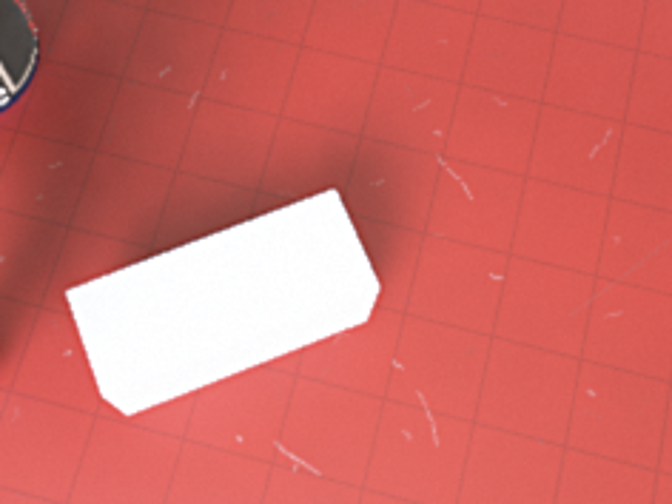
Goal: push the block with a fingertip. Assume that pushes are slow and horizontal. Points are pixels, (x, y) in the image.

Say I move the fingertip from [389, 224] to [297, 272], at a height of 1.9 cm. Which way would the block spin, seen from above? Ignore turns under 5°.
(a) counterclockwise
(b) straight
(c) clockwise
b
